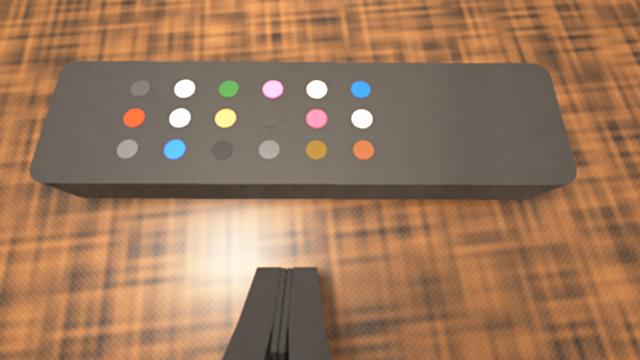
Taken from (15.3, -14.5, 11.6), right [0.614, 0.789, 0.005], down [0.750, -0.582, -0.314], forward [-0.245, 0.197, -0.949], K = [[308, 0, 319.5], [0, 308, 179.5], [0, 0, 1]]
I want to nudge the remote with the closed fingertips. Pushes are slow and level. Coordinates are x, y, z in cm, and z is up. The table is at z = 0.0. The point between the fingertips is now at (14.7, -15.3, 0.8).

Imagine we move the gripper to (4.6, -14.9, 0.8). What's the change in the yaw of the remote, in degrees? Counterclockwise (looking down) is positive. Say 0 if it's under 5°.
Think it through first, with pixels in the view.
The push goes from (288, 281) to (152, 73).
In the view, it goes mostly up.
The center of mass is at (306, 131).
The push's line passes left of the center of mass.
Pushing up, left of the center of mass, turns it clockwise.
Answer: -28

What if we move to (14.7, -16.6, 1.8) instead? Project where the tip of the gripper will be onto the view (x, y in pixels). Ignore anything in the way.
(249, 309)

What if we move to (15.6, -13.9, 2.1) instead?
(342, 276)

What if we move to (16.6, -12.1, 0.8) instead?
(398, 265)
